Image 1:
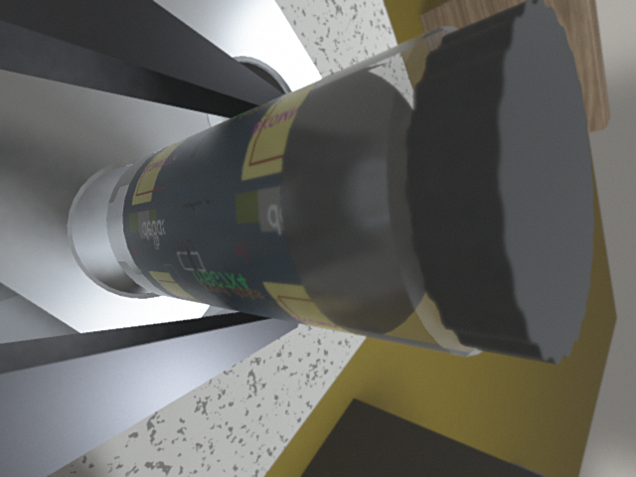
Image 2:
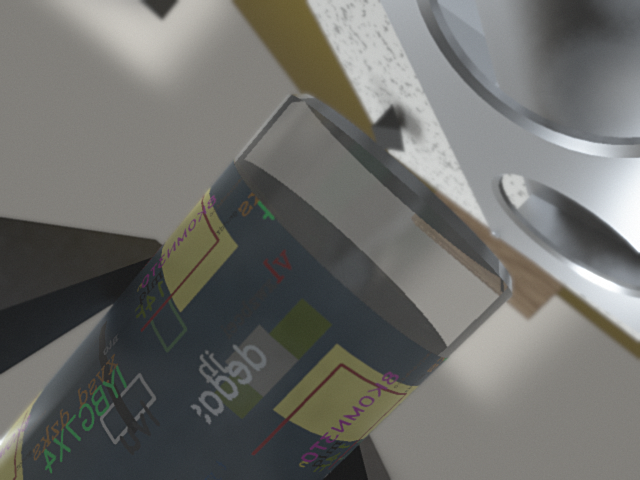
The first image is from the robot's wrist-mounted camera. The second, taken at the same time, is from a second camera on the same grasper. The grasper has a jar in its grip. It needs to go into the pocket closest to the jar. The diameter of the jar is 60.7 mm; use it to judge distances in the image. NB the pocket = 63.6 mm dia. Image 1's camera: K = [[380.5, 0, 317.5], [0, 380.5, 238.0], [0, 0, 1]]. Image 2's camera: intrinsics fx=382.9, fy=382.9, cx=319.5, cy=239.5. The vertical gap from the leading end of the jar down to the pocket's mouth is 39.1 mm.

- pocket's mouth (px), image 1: [149, 229]
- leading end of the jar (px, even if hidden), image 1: [185, 224]
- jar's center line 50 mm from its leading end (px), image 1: [258, 216]
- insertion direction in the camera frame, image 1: [-0.68, 0.00, 0.74]
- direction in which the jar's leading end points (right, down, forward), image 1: [-0.71, 0.02, 0.70]
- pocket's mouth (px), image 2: [533, 41]
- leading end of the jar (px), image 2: [401, 188]
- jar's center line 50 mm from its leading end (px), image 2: [252, 349]
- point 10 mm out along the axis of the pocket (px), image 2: [497, 78]
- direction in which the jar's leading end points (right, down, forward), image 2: [0.67, -0.73, -0.14]
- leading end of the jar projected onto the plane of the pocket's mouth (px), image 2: [535, 48]
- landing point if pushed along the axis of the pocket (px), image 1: [151, 226]

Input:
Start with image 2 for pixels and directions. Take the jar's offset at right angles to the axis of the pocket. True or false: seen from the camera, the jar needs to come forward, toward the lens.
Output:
True

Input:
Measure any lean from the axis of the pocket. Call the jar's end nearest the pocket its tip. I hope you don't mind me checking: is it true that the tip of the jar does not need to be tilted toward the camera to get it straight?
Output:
Yes
